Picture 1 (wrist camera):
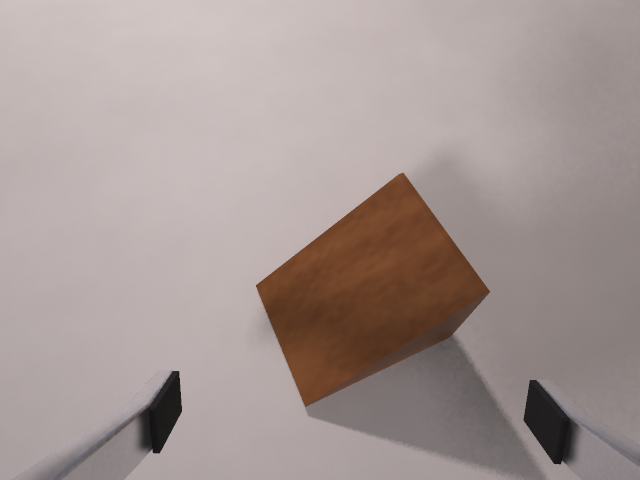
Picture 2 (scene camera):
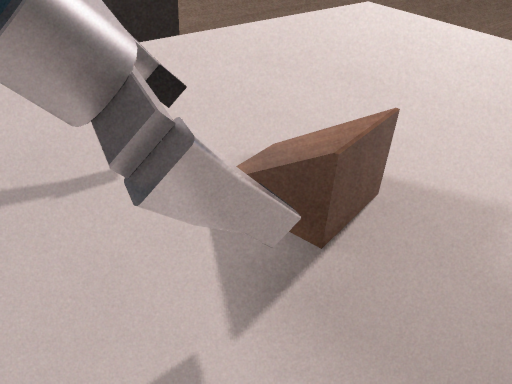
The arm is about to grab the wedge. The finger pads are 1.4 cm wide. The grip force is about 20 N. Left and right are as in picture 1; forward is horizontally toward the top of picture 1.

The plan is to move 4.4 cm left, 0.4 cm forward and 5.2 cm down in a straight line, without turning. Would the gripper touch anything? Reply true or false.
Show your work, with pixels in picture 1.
Path of the gripper's tip: [352, 395] to [240, 407]
Height above the table: 3.2 cm to -2.1 cm
After 3.6 cm, a finger hits the table at [436, 423].
Answer: true
